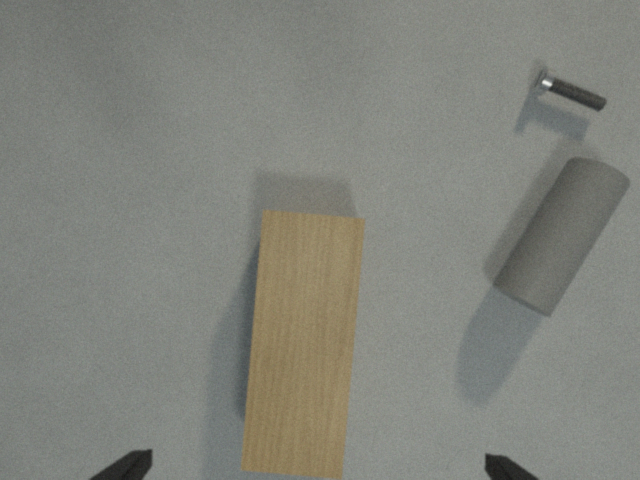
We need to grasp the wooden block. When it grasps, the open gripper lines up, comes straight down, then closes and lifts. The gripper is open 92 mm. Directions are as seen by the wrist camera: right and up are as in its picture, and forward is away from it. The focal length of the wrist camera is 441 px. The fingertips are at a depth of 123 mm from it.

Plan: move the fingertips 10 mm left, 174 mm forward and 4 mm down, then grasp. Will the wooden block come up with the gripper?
Yes

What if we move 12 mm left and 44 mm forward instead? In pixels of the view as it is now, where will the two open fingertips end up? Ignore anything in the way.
(164, 399) and (408, 402)

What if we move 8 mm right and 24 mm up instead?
(180, 372) and (511, 376)

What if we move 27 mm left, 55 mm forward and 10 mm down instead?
(136, 416) and (365, 419)

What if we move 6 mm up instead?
(153, 434) and (484, 439)

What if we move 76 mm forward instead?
(216, 374) and (421, 377)

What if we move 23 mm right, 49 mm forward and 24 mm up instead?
(259, 333) and (496, 336)
